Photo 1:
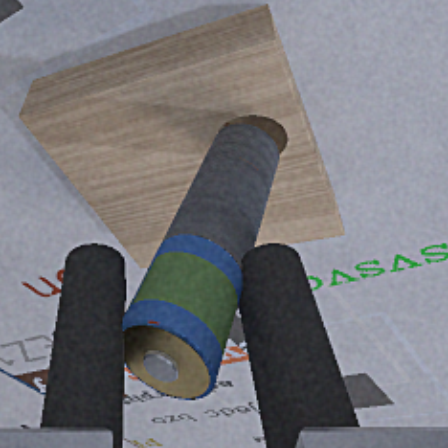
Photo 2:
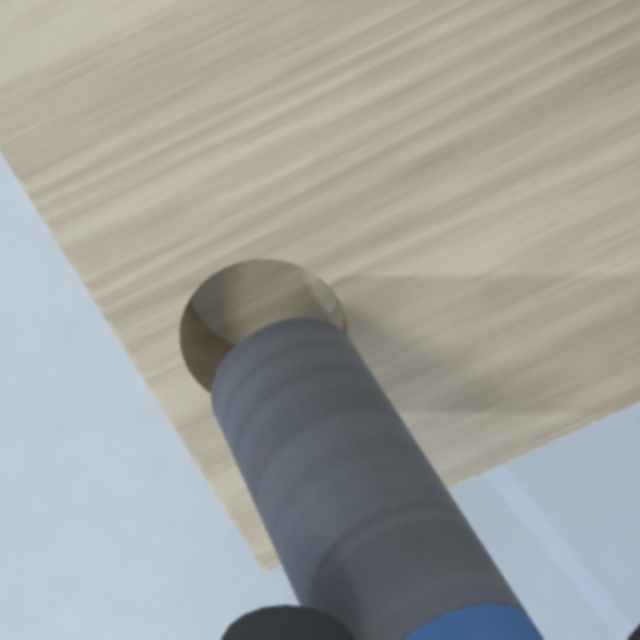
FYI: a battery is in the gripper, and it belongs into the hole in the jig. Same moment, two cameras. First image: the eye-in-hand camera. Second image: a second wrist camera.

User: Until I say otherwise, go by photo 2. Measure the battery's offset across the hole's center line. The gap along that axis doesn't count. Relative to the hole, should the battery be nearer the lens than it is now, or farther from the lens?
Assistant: Nearer
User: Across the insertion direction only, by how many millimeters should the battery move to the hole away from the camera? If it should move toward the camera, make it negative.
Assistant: -2 mm
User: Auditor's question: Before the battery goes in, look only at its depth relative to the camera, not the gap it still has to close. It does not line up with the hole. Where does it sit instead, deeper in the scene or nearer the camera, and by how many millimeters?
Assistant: Deeper in the scene, 2 mm
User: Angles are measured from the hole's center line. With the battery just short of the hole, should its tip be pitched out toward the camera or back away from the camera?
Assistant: Back away from the camera
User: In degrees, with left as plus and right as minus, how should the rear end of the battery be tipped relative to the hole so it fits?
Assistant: +19°
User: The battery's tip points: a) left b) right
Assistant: a
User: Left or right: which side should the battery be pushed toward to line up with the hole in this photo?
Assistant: left
